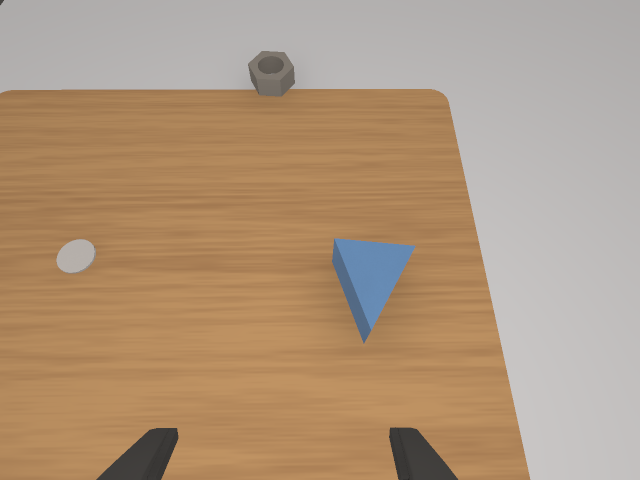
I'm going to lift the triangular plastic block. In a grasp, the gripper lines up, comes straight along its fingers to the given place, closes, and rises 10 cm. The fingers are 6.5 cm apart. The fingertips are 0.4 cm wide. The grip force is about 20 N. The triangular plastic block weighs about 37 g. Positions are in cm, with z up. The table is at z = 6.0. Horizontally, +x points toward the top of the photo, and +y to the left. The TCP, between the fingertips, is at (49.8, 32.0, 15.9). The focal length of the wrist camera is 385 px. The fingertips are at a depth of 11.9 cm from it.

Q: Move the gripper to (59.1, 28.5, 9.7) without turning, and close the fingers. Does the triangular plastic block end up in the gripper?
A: No.

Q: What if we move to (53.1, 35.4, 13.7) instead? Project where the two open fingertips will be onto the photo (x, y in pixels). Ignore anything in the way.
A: (124, 339) and (288, 339)

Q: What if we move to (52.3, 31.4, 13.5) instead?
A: (223, 362) and (389, 361)

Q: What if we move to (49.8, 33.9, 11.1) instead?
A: (169, 431) and (324, 430)

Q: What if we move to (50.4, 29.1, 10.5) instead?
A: (286, 417) and (433, 417)

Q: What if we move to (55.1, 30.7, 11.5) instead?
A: (253, 305) and (391, 305)
